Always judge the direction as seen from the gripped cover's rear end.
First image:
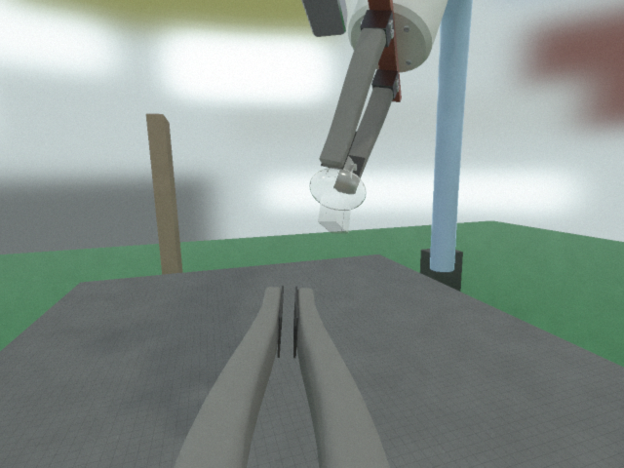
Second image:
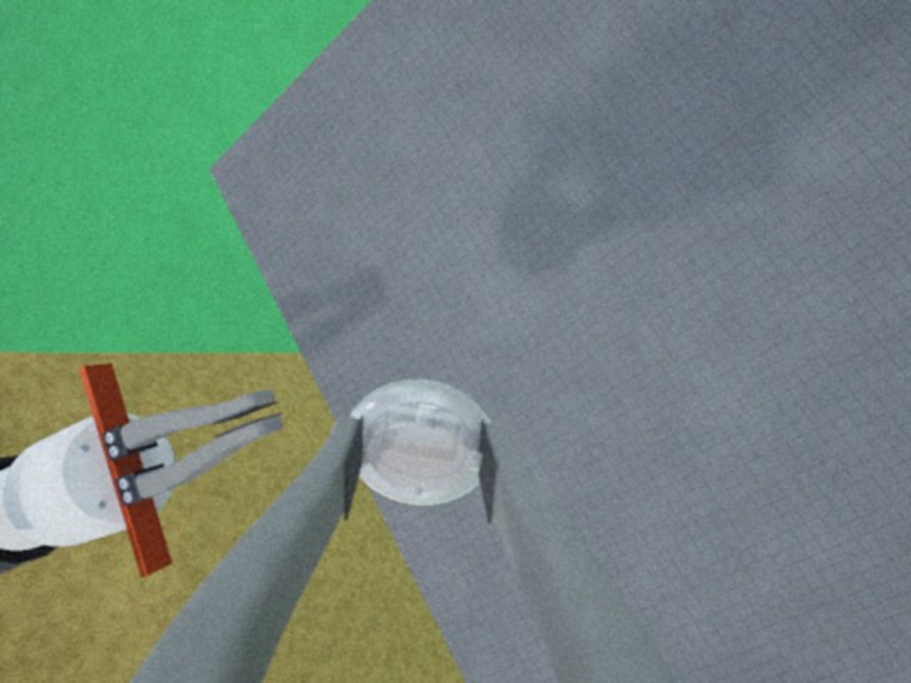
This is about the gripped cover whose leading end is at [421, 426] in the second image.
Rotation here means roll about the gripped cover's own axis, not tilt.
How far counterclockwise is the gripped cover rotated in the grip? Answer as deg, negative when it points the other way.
-7.4
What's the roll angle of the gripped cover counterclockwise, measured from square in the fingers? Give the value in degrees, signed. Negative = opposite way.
-7.4
